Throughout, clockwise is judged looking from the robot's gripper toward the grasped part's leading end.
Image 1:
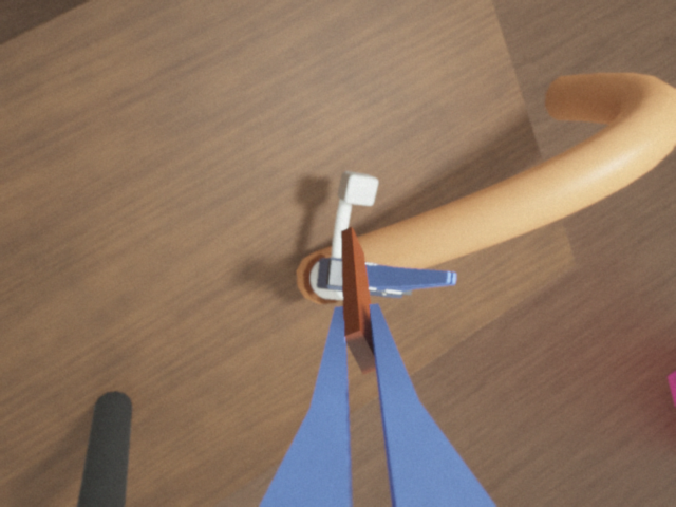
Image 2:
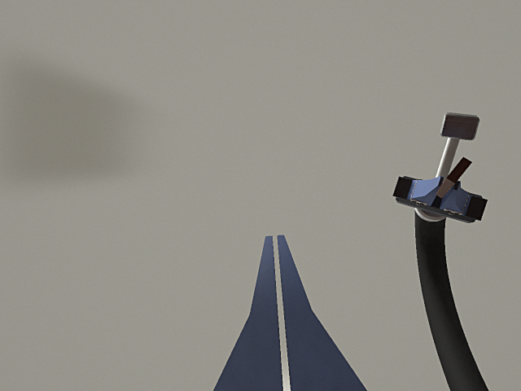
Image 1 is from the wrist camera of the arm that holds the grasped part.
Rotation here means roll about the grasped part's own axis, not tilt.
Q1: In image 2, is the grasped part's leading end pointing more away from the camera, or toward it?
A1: toward

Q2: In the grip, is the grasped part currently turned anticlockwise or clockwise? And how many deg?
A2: 19° anticlockwise
